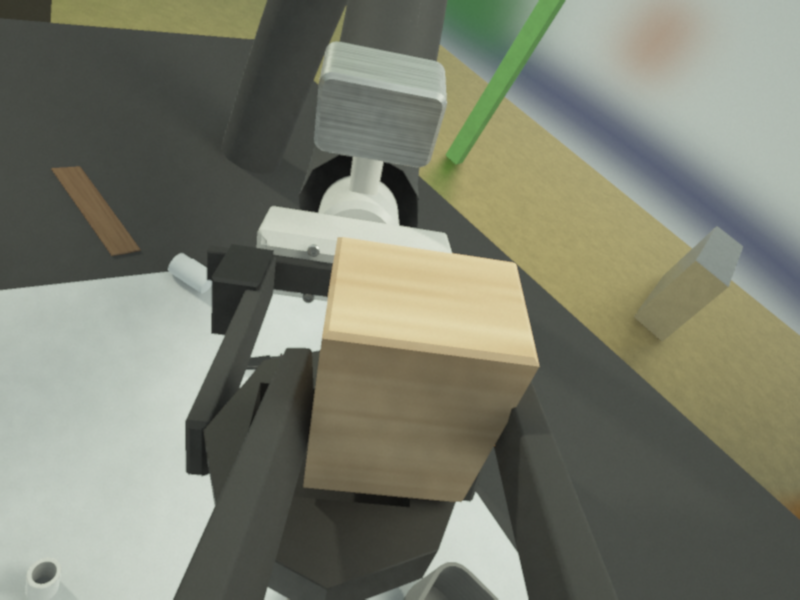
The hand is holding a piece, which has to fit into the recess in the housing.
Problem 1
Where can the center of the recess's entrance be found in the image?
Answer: [330, 440]

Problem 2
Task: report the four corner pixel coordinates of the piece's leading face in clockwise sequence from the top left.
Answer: [320, 395], [449, 410], [455, 499], [308, 485]

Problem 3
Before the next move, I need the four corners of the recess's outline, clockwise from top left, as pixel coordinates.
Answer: [260, 382], [409, 399], [409, 507], [233, 491]

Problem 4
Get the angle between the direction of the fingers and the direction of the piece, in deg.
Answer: 69.7

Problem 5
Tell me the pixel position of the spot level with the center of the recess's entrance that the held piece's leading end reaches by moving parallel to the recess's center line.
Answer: [383, 449]

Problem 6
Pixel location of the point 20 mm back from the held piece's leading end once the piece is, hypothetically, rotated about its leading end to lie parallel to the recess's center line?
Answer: [400, 392]

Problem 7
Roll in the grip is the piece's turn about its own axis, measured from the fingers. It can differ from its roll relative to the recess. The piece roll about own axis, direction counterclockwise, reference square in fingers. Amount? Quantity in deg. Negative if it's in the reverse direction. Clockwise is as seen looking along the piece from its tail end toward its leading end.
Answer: 0.8
